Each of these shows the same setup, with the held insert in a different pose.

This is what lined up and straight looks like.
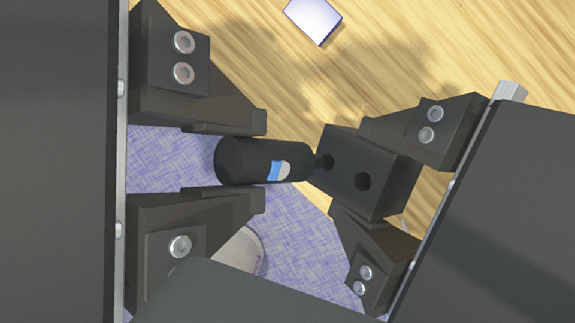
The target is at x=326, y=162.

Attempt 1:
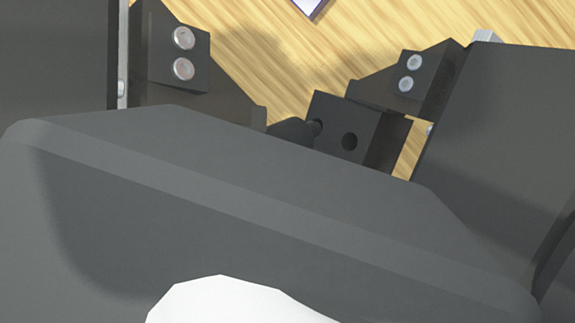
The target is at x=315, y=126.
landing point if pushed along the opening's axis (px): x=327, y=129

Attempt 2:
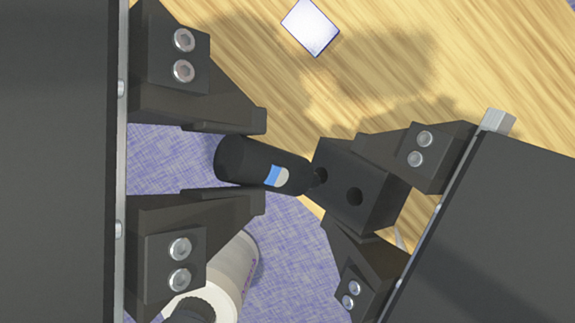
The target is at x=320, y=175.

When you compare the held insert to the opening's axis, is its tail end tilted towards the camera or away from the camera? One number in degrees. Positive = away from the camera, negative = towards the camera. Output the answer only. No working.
-2
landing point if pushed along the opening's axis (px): x=325, y=181
